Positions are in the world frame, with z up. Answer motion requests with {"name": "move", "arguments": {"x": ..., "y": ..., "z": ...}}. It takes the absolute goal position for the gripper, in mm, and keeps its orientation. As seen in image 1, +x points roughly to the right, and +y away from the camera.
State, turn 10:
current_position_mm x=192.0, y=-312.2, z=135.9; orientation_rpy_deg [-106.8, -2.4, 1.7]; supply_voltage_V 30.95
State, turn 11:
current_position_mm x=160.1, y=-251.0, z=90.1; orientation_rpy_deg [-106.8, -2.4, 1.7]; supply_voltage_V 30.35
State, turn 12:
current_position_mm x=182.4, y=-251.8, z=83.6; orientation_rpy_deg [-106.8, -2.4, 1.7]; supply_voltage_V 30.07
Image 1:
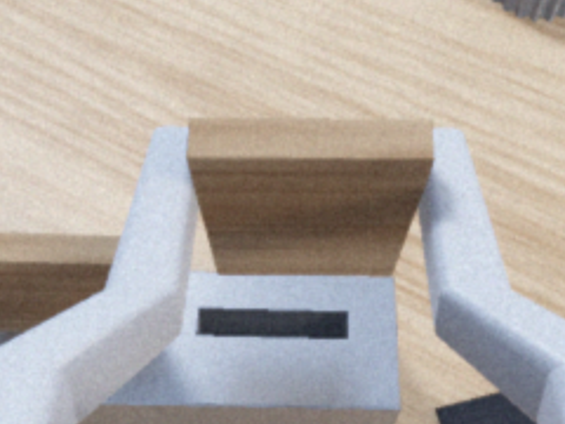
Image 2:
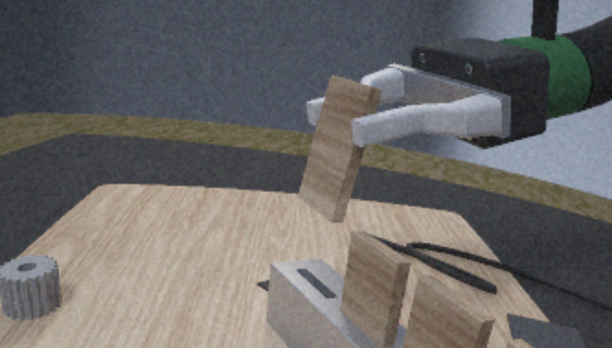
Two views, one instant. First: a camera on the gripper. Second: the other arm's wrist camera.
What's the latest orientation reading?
[-106.8, -2.4, 1.7]

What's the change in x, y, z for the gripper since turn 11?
x=22.3, y=-0.8, z=-6.5

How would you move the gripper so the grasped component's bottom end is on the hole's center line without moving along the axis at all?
{"name": "move", "arguments": {"x": 177.0, "y": -251.7, "z": 83.6}}

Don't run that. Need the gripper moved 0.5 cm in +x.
{"name": "move", "arguments": {"x": 187.4, "y": -251.8, "z": 83.6}}
